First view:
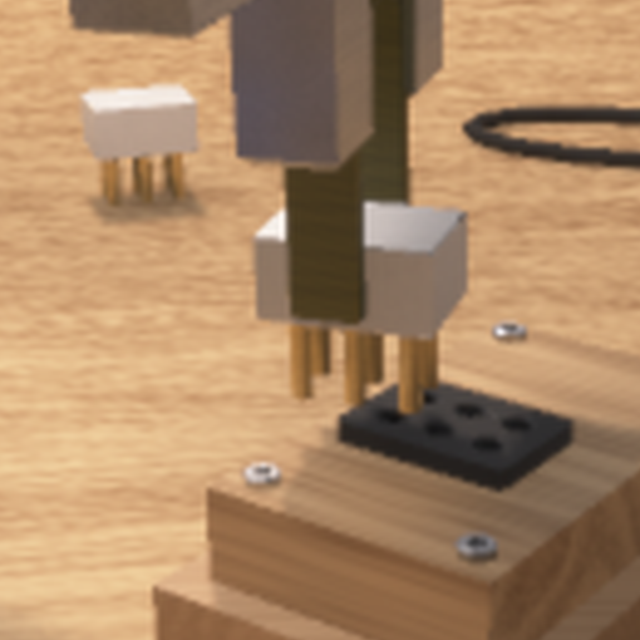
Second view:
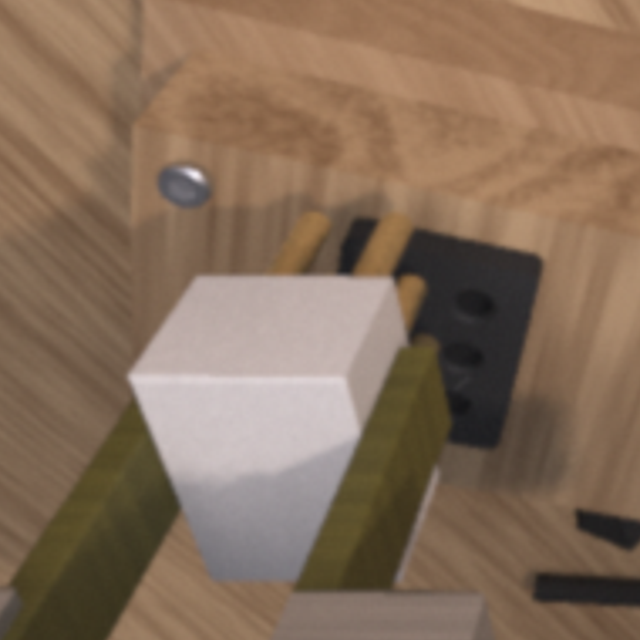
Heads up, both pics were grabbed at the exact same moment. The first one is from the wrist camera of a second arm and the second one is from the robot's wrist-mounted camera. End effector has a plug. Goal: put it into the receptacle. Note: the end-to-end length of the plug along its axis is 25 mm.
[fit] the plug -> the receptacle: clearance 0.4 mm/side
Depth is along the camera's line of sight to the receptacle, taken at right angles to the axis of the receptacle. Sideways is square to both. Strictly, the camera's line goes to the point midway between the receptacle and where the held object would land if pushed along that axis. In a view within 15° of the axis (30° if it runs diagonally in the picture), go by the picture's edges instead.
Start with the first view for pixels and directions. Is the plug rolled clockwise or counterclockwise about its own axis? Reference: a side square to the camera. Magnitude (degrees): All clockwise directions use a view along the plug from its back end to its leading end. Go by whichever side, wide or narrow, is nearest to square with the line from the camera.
19 deg clockwise
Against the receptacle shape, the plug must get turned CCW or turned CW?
CW
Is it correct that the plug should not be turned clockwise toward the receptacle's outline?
No
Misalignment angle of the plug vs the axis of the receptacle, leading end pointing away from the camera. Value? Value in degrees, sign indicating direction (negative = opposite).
+1
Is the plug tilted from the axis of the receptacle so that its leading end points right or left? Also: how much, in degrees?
2 deg right
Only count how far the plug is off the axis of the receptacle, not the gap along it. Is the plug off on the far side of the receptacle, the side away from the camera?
Yes
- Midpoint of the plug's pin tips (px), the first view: x=365, y=390
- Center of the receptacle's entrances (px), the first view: x=455, y=419
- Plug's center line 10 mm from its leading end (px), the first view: x=363, y=325
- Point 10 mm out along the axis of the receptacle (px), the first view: x=457, y=354
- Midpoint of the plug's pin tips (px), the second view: x=371, y=286
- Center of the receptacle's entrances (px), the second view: x=425, y=350
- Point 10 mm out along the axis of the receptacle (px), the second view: x=399, y=422
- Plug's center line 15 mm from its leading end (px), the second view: x=316, y=397
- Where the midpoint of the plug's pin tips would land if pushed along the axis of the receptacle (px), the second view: x=382, y=263
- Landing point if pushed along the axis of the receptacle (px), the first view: x=365, y=413
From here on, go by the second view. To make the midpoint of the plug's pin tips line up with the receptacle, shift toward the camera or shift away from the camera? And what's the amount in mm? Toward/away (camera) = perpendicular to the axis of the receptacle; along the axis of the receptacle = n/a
10.5 mm away
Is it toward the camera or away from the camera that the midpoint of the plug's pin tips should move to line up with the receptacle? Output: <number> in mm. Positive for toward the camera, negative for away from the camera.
-10.5
